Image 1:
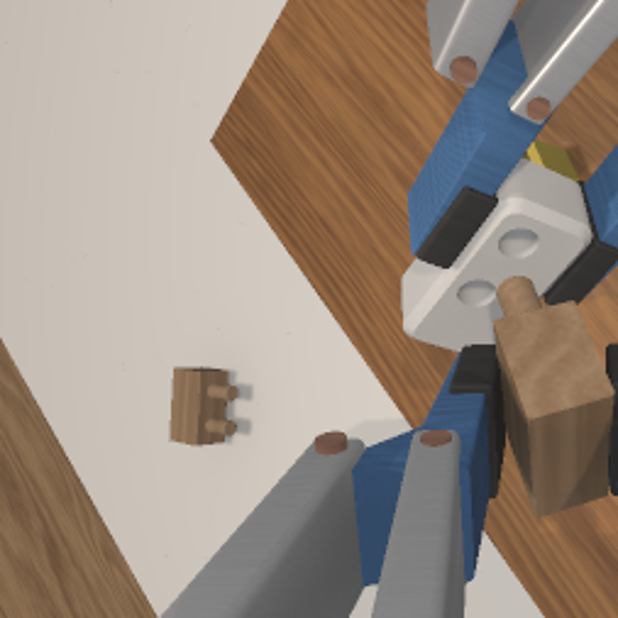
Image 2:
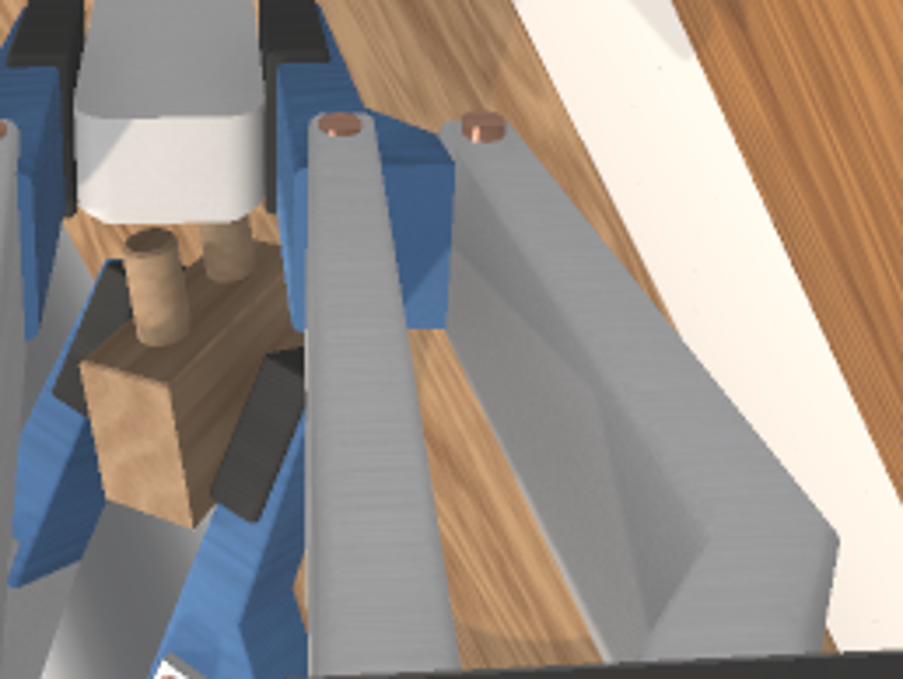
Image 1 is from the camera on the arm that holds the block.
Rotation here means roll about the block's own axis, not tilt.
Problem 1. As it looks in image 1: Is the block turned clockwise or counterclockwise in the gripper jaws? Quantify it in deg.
0°

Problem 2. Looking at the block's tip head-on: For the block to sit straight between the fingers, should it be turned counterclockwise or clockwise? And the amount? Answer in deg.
0°

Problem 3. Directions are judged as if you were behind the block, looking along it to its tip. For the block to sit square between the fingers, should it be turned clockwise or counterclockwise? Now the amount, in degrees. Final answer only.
0°

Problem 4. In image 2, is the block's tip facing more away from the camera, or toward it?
toward

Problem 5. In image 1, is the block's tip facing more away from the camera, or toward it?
away
